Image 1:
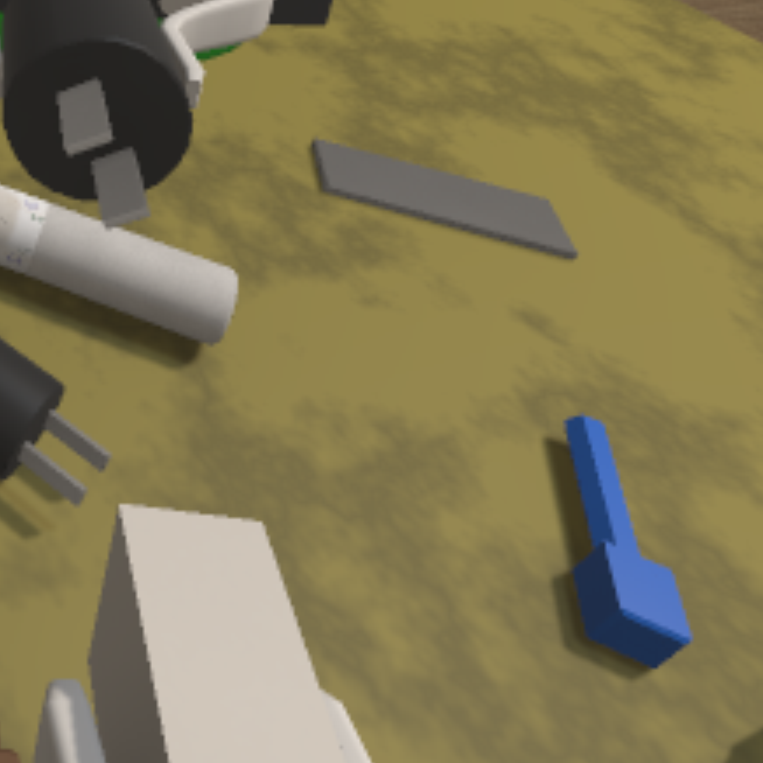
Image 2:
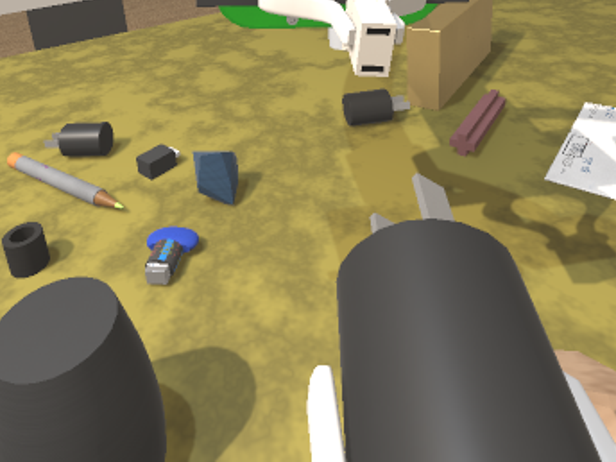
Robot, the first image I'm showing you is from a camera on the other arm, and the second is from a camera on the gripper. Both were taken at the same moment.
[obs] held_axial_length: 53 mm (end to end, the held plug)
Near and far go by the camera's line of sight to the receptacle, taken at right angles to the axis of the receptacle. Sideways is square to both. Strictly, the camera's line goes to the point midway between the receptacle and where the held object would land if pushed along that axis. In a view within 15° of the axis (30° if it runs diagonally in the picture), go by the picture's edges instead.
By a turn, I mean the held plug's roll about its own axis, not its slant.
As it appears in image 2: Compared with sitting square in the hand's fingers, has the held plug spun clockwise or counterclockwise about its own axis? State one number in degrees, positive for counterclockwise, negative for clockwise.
-30

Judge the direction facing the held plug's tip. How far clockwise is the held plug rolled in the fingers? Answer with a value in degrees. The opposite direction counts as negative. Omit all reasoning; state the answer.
-30

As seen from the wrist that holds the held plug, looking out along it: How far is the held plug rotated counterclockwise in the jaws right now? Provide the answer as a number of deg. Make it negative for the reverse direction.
-30

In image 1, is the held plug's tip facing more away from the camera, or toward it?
Toward
